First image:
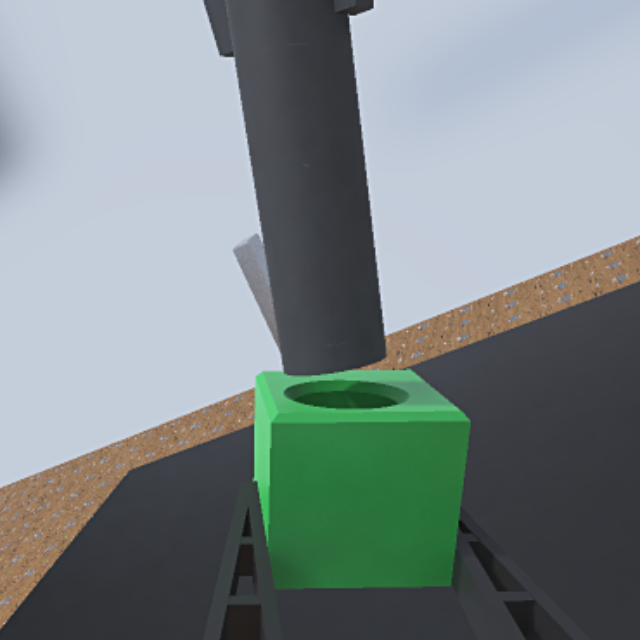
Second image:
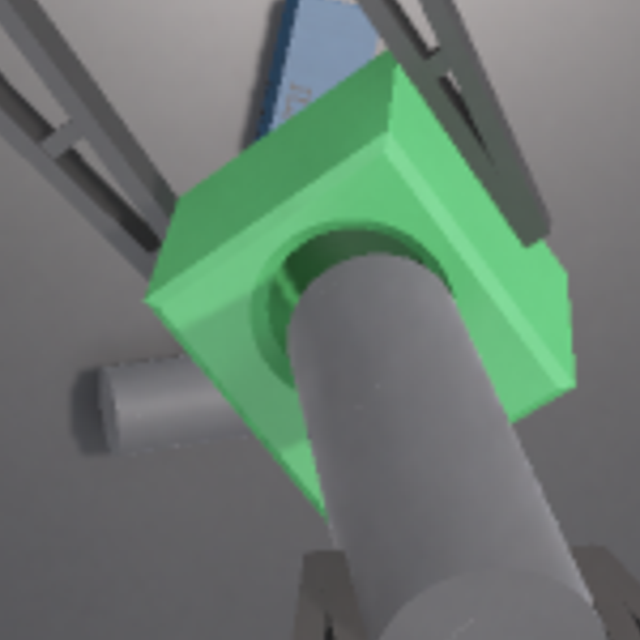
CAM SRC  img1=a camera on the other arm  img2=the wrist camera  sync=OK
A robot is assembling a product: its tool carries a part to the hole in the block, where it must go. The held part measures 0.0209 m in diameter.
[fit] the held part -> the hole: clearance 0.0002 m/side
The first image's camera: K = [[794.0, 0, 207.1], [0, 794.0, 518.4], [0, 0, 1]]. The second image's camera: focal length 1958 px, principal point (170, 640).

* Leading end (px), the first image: (334, 363)
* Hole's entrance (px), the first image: (345, 393)
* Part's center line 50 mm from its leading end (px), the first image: (297, 91)
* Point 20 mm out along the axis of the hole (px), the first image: (351, 292)
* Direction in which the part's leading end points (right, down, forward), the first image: [0.19, 0.93, 0.33]
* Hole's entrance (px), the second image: (352, 316)
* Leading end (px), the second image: (373, 337)
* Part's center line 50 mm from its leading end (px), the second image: (437, 524)
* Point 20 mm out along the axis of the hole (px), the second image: (342, 389)
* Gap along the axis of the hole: 0.0058 m
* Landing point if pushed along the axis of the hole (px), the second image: (375, 317)
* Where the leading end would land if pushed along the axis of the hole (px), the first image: (333, 391)

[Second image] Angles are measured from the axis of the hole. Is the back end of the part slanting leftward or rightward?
It slants rightward.

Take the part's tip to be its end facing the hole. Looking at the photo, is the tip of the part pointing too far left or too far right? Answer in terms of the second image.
It's pointing too far left.

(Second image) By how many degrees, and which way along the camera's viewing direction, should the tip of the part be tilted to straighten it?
5° toward the camera

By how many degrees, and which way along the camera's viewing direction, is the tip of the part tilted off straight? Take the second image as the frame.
5° away from the camera

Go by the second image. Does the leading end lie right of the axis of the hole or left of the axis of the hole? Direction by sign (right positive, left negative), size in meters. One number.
0.0029

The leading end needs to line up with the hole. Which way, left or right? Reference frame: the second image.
Left

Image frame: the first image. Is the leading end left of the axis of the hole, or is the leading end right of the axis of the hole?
Left

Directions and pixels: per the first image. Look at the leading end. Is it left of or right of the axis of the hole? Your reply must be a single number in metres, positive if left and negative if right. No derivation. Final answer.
0.0026

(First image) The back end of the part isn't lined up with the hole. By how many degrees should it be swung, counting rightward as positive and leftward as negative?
+11°

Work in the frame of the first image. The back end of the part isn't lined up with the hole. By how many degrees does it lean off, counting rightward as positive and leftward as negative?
-11°
